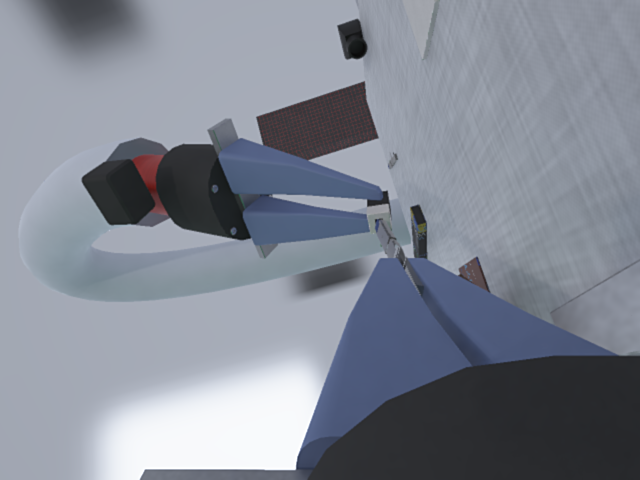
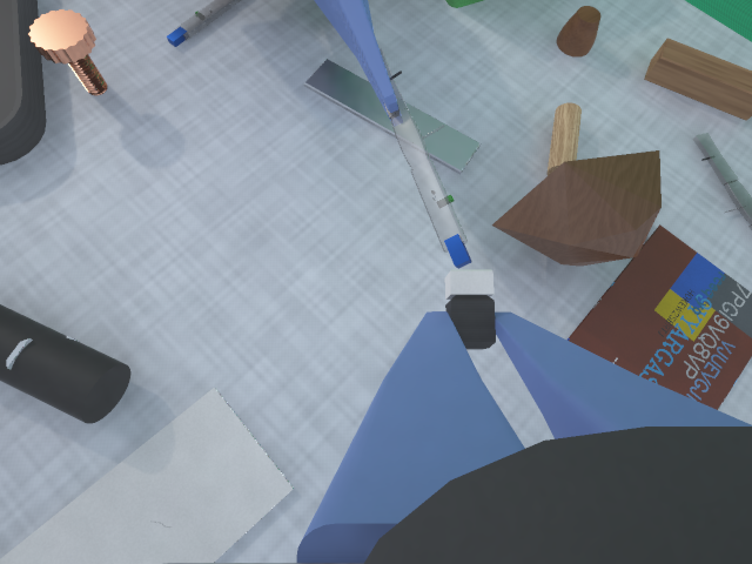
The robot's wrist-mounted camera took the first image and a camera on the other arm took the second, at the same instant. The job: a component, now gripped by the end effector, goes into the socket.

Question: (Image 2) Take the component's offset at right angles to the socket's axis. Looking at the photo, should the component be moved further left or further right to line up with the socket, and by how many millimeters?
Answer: Further right, 1.3 mm
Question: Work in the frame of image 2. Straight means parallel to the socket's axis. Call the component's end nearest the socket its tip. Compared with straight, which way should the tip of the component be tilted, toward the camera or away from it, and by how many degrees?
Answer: Away from the camera, 7°
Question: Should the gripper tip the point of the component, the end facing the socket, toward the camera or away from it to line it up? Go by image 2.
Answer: Away from it
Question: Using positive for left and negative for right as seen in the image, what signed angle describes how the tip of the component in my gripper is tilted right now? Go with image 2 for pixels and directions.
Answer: -20°
